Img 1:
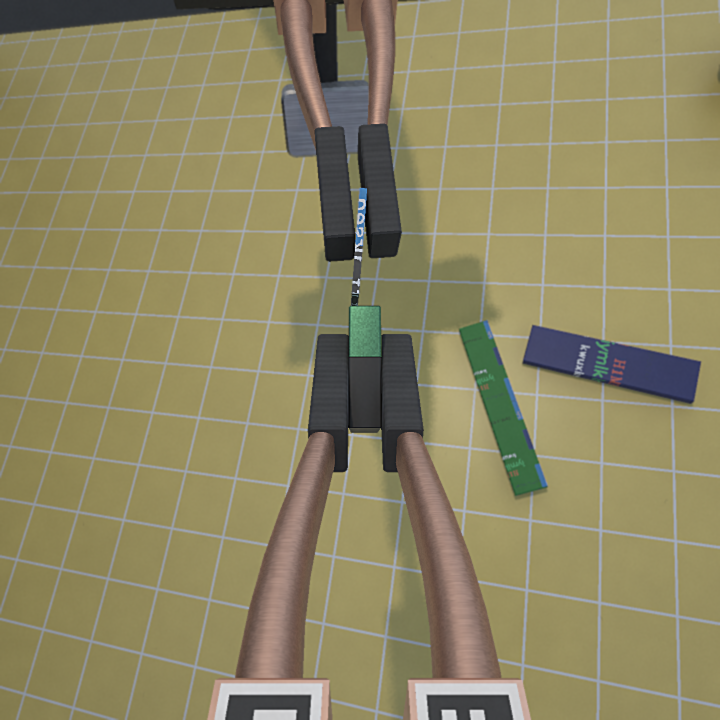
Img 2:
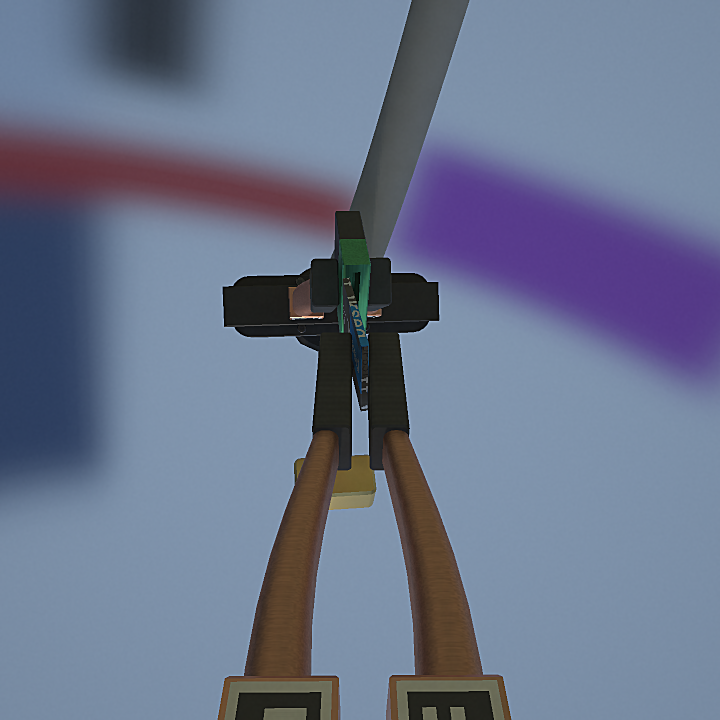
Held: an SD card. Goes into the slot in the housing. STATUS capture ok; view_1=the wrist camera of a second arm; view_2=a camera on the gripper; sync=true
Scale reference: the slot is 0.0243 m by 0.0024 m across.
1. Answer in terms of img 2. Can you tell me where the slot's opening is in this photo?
(354, 304)
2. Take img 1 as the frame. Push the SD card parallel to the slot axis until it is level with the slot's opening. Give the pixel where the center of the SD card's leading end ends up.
(354, 319)
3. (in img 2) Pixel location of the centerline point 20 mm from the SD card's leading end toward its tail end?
(357, 351)
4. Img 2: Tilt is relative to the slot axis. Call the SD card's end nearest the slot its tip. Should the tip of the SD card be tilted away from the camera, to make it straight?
No
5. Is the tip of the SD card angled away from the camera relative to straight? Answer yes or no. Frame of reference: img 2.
yes
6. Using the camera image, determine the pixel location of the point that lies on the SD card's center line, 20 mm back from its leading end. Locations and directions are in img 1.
(358, 244)
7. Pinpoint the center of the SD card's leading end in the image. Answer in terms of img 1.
(354, 307)
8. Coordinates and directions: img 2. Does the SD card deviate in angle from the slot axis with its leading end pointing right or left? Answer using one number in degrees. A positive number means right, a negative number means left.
-4
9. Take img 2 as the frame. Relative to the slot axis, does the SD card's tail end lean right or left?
Right
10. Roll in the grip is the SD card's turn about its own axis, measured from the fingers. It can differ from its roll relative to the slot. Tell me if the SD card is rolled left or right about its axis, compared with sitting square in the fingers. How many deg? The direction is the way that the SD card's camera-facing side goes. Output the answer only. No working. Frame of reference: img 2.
0°
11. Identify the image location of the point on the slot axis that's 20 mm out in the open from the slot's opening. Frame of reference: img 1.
(364, 254)
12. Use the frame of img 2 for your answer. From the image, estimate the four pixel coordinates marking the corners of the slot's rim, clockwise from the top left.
(352, 272), (360, 272), (356, 333), (349, 333)
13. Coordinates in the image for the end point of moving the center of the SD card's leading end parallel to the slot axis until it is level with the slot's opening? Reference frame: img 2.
(345, 303)
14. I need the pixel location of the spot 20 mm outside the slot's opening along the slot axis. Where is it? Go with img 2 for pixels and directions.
(361, 346)
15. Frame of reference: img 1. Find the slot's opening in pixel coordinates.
(364, 319)
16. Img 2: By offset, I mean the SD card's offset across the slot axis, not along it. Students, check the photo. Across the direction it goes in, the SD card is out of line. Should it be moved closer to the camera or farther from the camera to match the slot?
Farther
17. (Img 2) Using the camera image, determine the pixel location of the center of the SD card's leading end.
(346, 310)
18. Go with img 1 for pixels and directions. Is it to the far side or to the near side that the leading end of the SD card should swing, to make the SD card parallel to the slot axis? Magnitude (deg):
3° to the far side
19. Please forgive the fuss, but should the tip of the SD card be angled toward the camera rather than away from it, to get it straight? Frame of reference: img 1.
No
